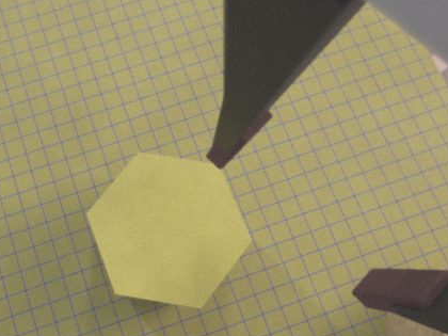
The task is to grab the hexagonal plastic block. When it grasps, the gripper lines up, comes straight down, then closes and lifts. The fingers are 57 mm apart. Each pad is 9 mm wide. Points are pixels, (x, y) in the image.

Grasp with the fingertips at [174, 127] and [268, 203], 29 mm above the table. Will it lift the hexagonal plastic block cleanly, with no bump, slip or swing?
No.
